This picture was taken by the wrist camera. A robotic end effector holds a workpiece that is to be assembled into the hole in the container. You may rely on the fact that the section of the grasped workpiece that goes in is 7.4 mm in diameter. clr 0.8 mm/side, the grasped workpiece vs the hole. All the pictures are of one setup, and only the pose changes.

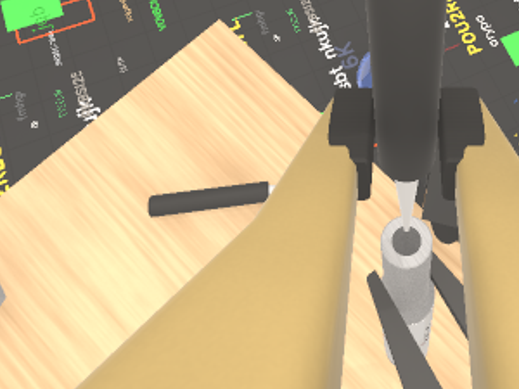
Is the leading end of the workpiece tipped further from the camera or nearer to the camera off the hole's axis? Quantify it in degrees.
0°
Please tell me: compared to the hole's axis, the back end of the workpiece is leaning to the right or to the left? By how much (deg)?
0°
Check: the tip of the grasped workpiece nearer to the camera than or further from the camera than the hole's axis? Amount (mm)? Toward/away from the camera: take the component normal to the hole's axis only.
0.0 mm
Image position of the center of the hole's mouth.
x=406, y=240

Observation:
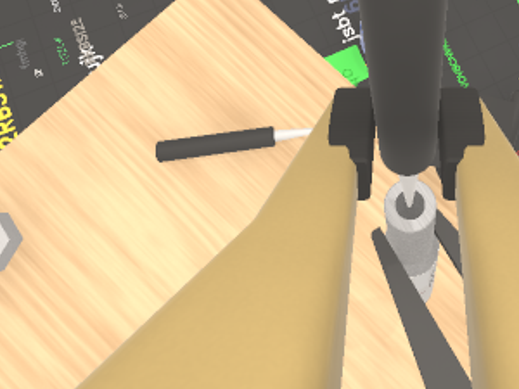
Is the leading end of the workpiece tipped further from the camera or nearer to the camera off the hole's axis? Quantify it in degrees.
0°
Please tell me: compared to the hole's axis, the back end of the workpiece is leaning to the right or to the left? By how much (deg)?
0°
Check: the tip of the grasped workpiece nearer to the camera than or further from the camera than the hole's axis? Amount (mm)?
0.1 mm nearer
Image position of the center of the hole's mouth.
x=410, y=204

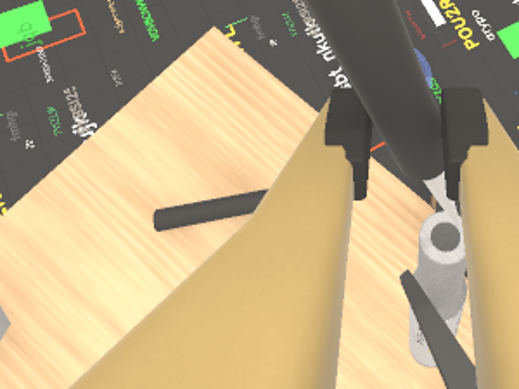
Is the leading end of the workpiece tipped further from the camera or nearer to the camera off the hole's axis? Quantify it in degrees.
3° further
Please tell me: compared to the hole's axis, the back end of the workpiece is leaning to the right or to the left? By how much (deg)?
13° left
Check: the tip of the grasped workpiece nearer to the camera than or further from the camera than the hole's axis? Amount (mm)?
0.8 mm further
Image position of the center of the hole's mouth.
x=445, y=236

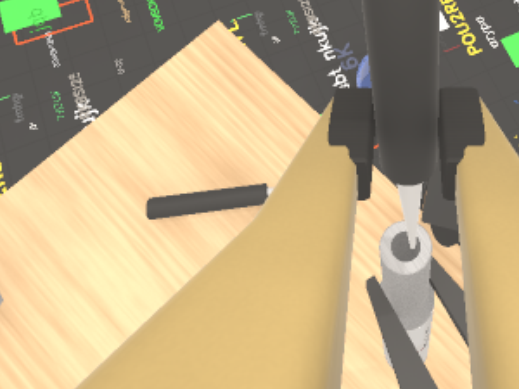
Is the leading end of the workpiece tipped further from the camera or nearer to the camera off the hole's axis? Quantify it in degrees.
5° nearer
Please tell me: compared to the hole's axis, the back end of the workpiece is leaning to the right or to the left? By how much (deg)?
2° left
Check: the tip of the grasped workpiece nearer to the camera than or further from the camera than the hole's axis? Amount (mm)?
3.0 mm nearer
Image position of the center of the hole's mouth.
x=405, y=246

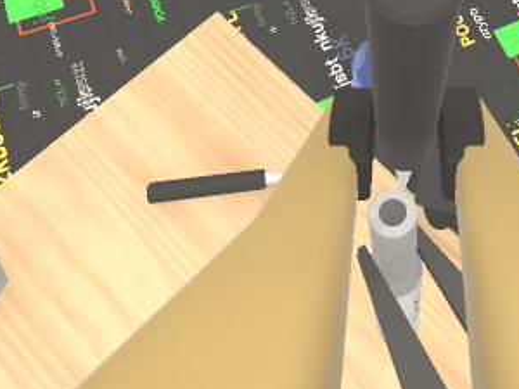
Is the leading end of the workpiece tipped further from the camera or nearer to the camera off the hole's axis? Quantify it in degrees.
12° further
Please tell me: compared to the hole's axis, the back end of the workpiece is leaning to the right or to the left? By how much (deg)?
1° right
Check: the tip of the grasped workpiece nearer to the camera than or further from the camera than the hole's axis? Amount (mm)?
2.5 mm further
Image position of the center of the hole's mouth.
x=392, y=212

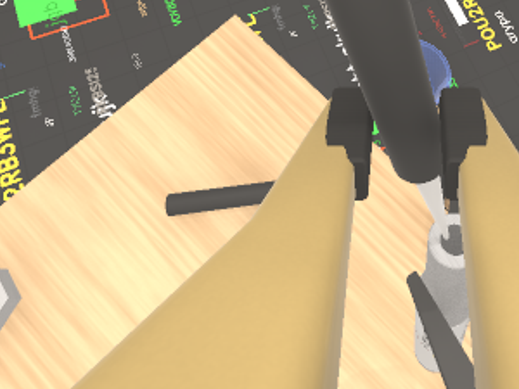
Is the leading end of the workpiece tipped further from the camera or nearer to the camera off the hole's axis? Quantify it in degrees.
0°
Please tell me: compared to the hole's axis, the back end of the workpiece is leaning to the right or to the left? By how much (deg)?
11° left
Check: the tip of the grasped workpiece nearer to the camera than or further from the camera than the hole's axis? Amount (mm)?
0.7 mm nearer
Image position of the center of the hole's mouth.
x=455, y=239

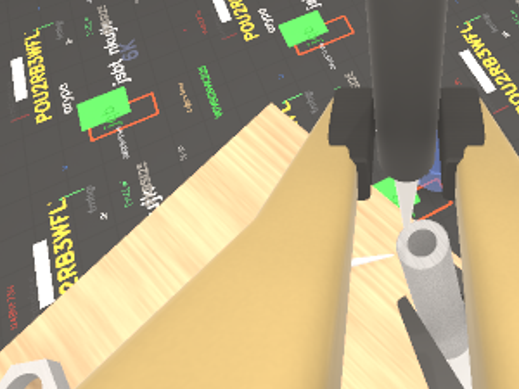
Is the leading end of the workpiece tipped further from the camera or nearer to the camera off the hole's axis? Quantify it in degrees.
13° further
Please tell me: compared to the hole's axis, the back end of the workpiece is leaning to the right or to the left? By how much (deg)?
6° right
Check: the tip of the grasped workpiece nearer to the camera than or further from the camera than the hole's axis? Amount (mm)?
1.1 mm further
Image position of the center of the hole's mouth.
x=422, y=242

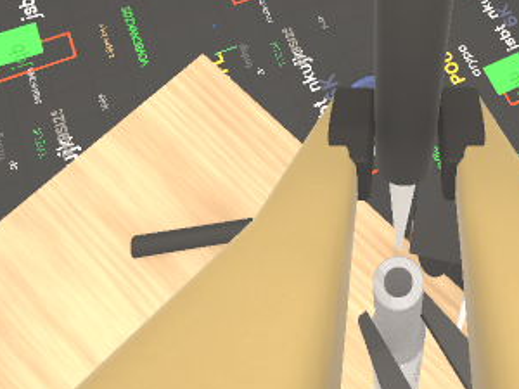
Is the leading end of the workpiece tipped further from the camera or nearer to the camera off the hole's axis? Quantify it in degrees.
3° nearer
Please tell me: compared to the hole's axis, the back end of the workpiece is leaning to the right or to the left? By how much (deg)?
1° right
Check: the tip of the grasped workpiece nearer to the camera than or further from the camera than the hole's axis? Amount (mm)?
2.5 mm further
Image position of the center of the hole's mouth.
x=398, y=282
